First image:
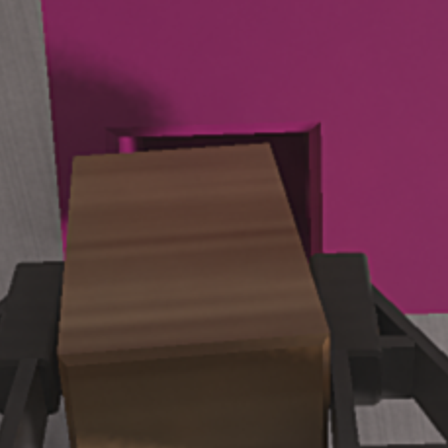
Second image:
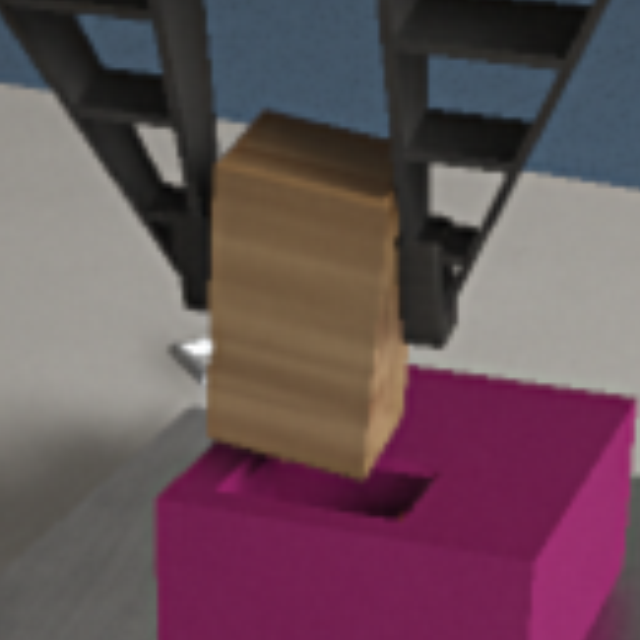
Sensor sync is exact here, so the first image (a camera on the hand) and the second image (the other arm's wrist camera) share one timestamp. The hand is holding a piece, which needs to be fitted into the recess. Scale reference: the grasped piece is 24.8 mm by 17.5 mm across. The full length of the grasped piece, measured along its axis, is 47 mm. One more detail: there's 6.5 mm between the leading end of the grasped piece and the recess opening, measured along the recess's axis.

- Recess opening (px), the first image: (215, 203)
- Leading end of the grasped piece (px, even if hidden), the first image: (175, 208)
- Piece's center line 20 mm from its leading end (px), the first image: (184, 284)
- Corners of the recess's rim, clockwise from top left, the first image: (116, 139), (309, 133), (311, 264), (126, 269)
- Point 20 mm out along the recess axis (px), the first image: (207, 244)
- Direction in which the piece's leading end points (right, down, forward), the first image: [-0.11, -0.48, 0.87]
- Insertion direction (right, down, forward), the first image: [0.02, -0.29, 0.96]
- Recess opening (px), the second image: (332, 477)
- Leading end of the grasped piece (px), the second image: (304, 430)
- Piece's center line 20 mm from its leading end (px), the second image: (312, 318)
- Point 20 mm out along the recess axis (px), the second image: (334, 352)
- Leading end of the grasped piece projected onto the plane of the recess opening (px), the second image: (304, 470)
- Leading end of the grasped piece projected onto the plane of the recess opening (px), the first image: (179, 196)
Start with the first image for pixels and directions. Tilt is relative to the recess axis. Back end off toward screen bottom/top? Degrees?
Toward screen bottom, 12°
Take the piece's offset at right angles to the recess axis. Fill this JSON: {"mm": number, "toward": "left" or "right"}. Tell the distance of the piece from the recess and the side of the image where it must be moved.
{"mm": 4.9, "toward": "right"}
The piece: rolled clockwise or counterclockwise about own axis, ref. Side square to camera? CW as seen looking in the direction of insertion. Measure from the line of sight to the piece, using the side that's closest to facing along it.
Clockwise
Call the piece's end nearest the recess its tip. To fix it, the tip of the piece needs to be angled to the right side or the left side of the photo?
It needs to be angled to the right side.
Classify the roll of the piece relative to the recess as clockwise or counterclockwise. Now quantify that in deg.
0 degrees
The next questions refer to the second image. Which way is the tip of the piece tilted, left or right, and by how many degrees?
Left, 3 degrees
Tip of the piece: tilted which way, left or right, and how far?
3° to the left
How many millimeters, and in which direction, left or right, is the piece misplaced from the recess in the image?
4.3 mm, left
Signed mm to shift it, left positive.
-4.3 mm
